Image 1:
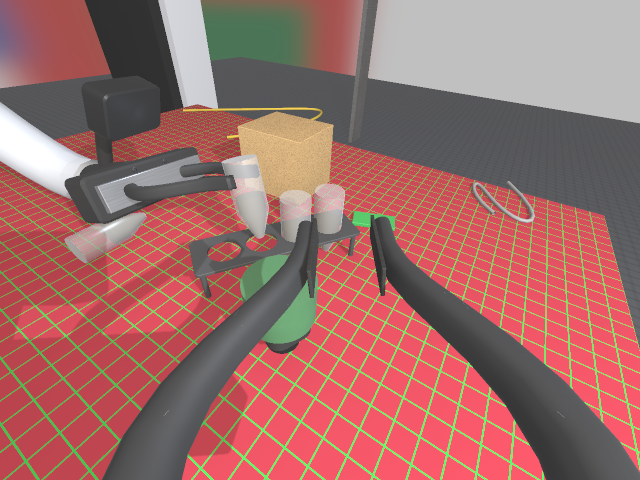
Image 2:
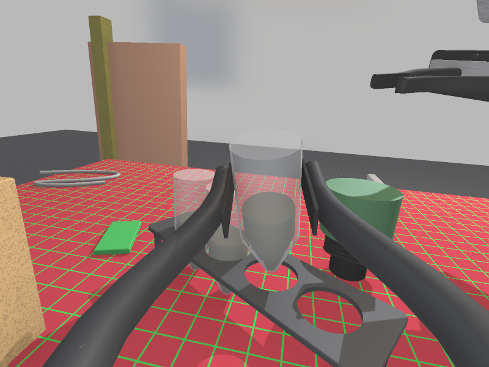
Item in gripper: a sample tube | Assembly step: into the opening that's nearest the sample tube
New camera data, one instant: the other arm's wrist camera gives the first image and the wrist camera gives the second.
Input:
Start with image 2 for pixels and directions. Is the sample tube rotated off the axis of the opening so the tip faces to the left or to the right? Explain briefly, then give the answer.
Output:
Tip at [271, 267]
50 mm back along its center line: [267, 188]
If it were straight, that would be at [279, 175]
The difference has a component of 10.5 px to the left
At about 2.24 px/mm, that's 10.5 / 2.24 = 4.7 mm
Its tail end leans asin(4.7 / 50) = 5° that way, so its tip points to the right
Answer: Right

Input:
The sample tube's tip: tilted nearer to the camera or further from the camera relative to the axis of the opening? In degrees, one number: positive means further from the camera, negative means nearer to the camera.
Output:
16
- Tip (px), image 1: [260, 236]
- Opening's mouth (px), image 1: [261, 241]
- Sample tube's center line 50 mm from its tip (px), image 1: [245, 183]
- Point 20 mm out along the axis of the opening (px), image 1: [259, 223]
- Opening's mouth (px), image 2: [270, 273]
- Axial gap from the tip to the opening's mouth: 4.4 mm
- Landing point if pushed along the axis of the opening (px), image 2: [270, 274]
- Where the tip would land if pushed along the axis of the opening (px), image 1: [260, 240]

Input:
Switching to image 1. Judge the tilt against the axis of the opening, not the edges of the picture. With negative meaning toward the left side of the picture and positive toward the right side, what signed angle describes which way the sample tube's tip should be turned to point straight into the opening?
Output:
-8°

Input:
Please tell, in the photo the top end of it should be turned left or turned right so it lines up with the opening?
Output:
right
